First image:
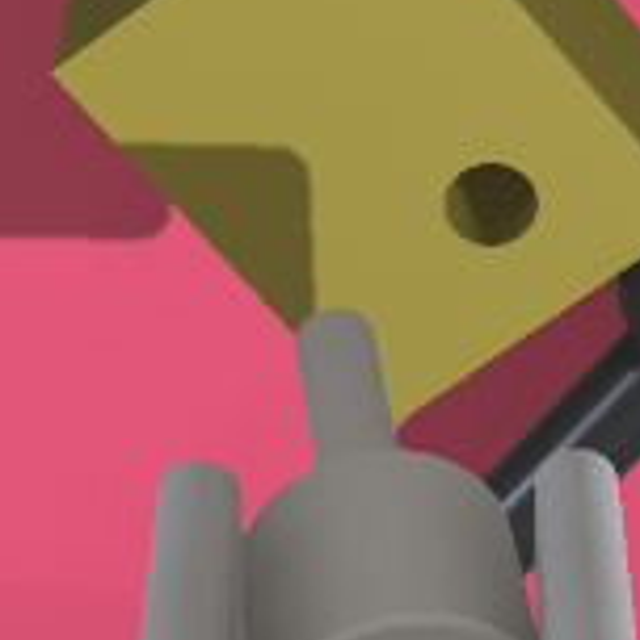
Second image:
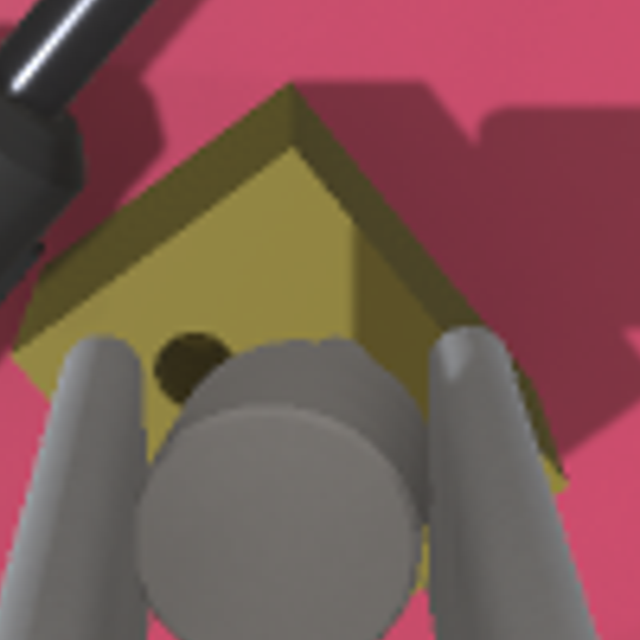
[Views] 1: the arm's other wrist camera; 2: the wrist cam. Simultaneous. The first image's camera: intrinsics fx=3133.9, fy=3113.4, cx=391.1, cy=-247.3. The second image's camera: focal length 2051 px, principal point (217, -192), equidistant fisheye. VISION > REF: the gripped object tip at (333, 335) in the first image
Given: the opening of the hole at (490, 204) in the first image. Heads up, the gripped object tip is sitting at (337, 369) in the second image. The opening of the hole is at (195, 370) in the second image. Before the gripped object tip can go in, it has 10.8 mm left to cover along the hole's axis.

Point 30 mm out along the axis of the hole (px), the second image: (180, 524)

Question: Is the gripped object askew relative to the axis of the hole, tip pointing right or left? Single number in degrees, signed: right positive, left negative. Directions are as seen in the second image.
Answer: 7.3

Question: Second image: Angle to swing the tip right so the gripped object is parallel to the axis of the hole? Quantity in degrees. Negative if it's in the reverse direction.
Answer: -7.3

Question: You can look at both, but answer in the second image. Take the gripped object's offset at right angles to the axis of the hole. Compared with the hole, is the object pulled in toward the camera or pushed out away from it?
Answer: Pulled in

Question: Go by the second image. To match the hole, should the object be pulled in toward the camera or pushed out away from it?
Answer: Pushed out
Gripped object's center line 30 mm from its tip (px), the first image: (388, 628)

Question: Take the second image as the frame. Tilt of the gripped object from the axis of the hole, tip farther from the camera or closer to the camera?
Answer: Farther

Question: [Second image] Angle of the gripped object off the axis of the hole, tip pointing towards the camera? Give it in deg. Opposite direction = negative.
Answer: -5.0
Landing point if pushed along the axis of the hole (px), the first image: (336, 257)
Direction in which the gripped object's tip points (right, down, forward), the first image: [-0.13, -0.43, 0.90]
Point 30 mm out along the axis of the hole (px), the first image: (505, 435)
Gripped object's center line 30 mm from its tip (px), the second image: (290, 497)
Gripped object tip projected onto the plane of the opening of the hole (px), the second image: (333, 322)
